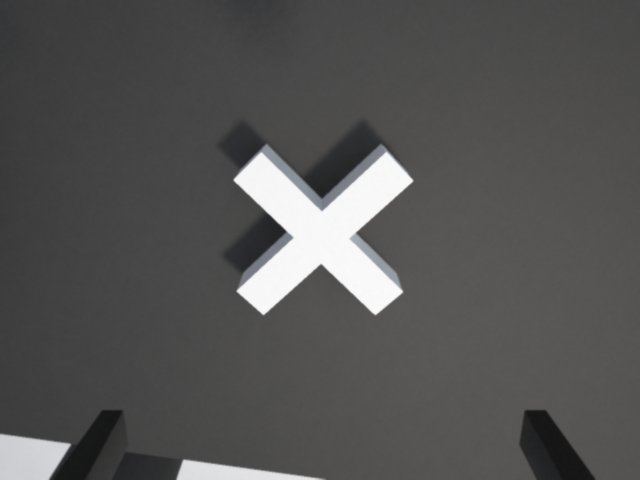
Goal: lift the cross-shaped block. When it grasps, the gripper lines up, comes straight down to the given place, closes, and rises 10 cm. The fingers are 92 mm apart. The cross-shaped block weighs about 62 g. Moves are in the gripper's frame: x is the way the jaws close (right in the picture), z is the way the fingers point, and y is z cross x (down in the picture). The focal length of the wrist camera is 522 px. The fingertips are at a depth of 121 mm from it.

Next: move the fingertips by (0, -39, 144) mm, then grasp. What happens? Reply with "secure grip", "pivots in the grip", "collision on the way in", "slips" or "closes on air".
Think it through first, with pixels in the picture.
Open fingertips: (224, 148) and (422, 147)
Their height above the table: 9 mm
Way in: clear.
The fingers overlap it by 13 mm from their tips.
They meet a corner or a slope.
That's too steep for friction to hold.
Answer: slips

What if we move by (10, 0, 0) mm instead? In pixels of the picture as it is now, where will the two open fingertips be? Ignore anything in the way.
(168, 428) and (564, 428)

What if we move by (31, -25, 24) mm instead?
(264, 287) and (619, 287)

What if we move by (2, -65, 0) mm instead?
(90, 149) and (575, 148)

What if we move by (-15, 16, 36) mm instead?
(125, 391) and (424, 391)

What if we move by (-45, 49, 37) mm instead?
(48, 471) and (326, 472)

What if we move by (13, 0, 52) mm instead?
(223, 319) and (505, 318)
